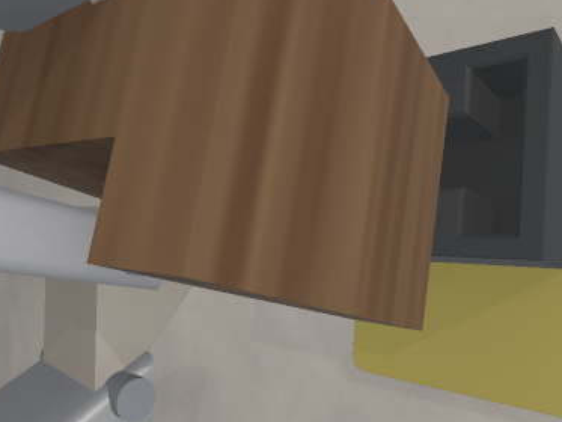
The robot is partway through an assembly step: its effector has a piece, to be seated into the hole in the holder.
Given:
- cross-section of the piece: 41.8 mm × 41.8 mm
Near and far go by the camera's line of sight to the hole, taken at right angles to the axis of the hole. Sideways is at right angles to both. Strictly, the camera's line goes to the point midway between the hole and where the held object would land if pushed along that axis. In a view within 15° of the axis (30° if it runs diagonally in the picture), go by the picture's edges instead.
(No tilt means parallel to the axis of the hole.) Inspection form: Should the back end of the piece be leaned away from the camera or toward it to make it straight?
The back end should be leaned 3° away from the camera.
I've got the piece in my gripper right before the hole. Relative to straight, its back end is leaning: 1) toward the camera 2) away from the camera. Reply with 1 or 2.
1
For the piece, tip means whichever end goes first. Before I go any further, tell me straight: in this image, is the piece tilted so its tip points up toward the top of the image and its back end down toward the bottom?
No
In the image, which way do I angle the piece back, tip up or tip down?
Tip up
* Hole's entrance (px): (430, 153)
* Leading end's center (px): (328, 208)
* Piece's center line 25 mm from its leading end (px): (256, 166)
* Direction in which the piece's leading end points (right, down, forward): [0.58, 0.23, 0.78]
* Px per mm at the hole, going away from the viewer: 3.5
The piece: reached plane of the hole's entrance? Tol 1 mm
No
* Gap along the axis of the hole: 41.7 mm
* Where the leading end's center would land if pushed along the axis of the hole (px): (417, 232)
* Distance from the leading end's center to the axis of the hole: 21.2 mm
